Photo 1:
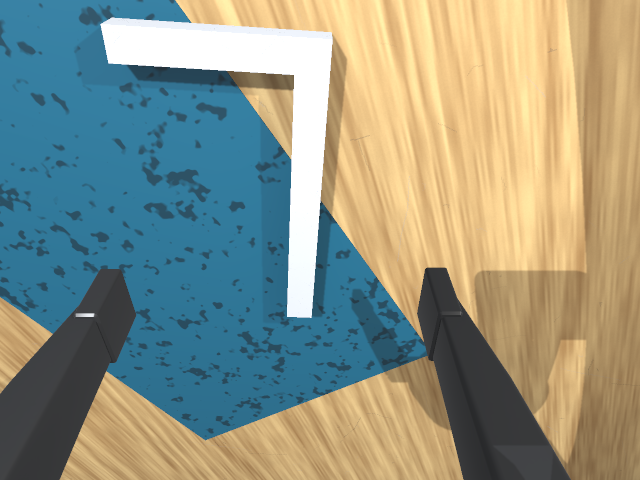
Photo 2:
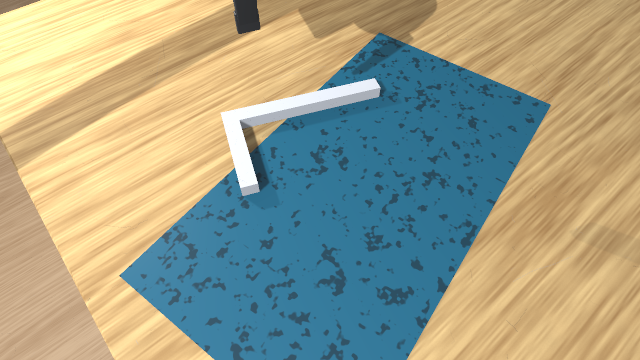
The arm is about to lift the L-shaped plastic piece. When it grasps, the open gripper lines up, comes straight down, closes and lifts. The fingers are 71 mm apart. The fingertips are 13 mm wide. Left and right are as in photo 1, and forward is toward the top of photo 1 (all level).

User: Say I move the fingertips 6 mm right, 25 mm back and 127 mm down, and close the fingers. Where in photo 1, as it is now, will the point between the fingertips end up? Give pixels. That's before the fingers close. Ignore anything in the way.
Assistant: (308, 154)

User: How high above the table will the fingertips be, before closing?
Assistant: 7 mm

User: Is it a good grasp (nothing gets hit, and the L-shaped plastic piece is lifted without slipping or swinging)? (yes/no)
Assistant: yes

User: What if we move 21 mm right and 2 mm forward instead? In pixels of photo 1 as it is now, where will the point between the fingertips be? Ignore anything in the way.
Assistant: (363, 284)

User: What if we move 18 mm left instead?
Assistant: (203, 292)
